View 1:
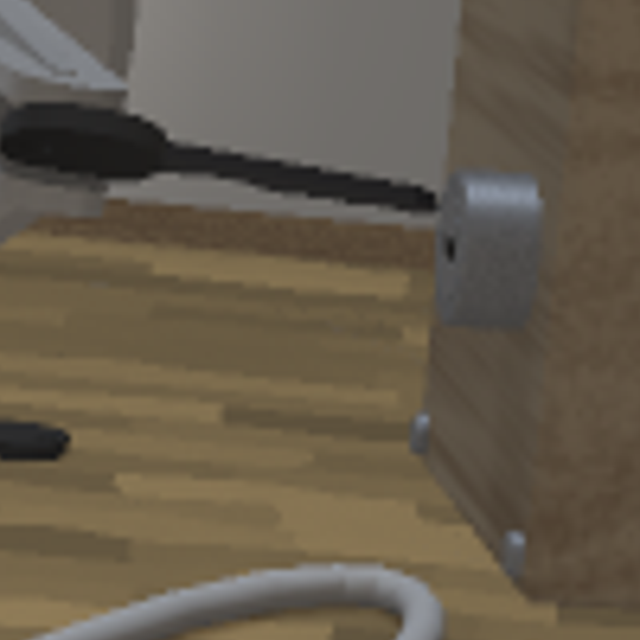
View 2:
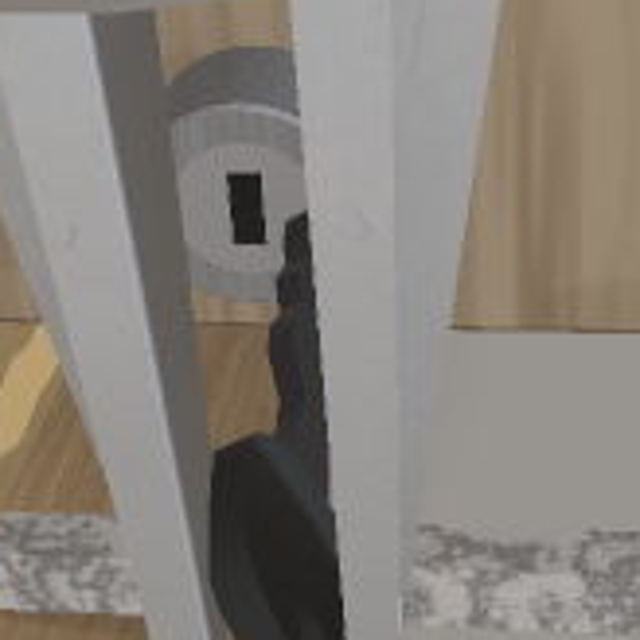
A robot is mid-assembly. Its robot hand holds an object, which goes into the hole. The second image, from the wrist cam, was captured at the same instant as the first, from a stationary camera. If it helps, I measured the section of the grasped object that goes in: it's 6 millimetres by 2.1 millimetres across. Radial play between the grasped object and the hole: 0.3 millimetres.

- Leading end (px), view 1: (435, 205)
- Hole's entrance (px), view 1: (449, 247)
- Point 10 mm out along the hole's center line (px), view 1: (364, 242)
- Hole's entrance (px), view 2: (246, 209)
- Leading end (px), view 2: (303, 223)
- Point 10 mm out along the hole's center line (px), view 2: (227, 283)
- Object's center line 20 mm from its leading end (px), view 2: (298, 379)
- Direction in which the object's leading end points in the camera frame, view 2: [0.05, -0.73, 0.69]
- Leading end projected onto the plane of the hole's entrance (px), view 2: (307, 208)
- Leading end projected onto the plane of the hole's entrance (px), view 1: (452, 206)
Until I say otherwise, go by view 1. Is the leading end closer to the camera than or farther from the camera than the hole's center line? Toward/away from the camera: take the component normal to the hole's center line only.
Closer
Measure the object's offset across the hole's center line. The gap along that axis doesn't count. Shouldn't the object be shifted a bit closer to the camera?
No
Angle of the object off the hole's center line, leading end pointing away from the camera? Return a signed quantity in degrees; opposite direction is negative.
1
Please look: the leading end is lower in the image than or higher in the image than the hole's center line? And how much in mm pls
4.8 mm higher
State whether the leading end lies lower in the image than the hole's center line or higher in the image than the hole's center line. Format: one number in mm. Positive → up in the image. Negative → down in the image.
4.8
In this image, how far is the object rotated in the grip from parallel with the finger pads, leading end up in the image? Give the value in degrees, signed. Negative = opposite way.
0
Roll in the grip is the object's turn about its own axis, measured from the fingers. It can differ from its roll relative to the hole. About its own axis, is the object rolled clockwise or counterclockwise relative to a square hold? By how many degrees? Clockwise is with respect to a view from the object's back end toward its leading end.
26° counterclockwise
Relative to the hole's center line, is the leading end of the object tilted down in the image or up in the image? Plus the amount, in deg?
6° down
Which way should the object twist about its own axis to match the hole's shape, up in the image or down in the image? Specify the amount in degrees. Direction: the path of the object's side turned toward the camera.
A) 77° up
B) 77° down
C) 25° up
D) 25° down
D
